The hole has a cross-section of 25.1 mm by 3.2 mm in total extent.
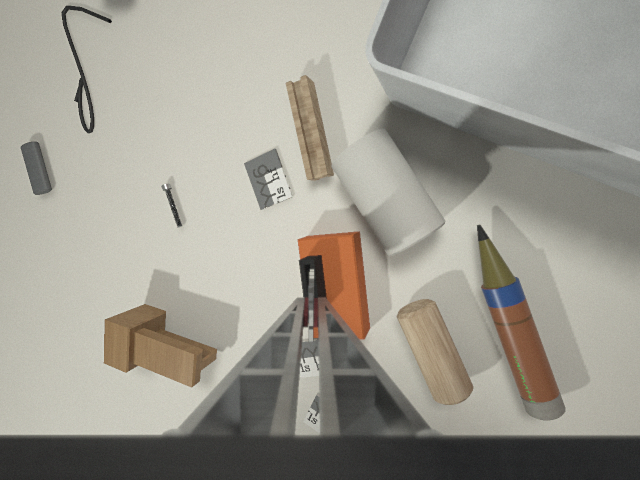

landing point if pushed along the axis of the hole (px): (318, 287)
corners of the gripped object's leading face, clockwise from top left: (309, 269), (314, 269), (313, 315), (309, 315)
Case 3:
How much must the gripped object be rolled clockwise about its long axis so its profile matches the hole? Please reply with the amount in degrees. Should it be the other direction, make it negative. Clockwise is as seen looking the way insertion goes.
-7.7
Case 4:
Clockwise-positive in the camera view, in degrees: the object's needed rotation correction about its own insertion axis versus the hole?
-7.7°
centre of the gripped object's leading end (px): (311, 292)
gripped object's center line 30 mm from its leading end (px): (311, 312)
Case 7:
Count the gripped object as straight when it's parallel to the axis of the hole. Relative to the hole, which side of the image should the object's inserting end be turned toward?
Right
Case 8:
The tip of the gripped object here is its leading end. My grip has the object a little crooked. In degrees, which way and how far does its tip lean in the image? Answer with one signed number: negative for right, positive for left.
20.4°
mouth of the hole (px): (309, 287)
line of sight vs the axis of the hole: 26.9 degrees
